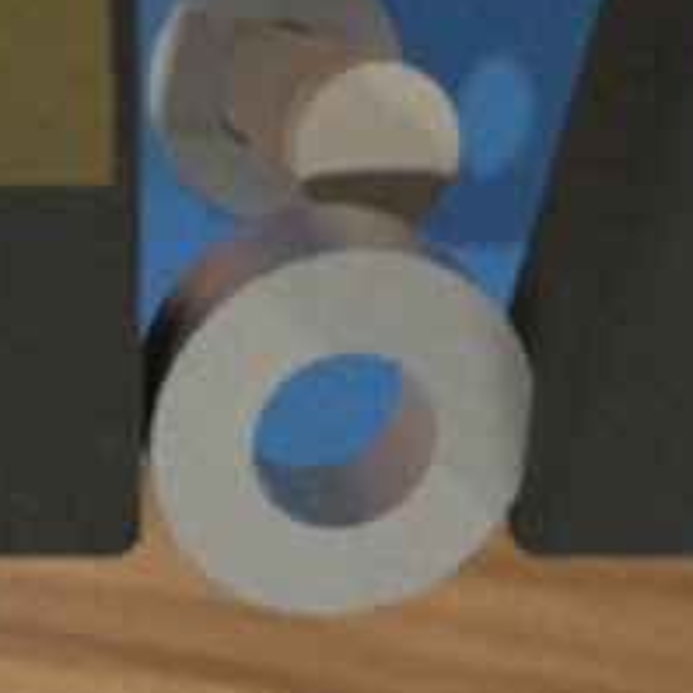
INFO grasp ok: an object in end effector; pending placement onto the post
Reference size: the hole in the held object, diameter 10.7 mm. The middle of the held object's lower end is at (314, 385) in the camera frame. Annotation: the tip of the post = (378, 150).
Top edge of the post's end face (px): (382, 62)
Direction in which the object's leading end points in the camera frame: [-0.12, -0.55, 0.83]
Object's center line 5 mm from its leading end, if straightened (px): (326, 404)
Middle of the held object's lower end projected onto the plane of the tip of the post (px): (304, 368)

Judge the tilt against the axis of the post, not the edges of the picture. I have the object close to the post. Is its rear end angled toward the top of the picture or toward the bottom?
Bottom

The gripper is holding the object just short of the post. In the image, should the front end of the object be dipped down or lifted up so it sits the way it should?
down

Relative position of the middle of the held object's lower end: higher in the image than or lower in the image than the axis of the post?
Lower

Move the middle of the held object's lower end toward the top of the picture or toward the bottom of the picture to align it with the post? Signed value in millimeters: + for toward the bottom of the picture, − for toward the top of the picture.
-13.1

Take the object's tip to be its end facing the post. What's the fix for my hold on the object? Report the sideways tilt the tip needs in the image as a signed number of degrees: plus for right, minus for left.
4°

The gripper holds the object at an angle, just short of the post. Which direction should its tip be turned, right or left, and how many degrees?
Right, 4 degrees
